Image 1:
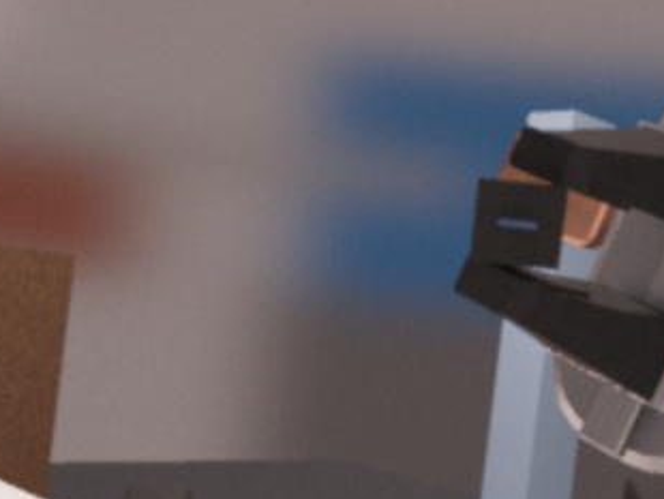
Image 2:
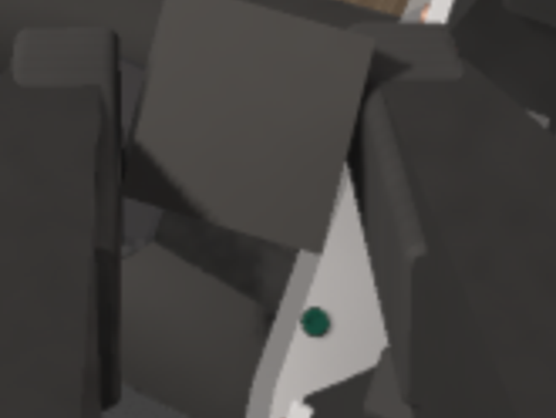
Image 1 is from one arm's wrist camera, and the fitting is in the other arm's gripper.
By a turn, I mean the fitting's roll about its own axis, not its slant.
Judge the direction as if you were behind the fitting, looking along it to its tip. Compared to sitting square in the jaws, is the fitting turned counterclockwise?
no
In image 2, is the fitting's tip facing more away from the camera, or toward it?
away
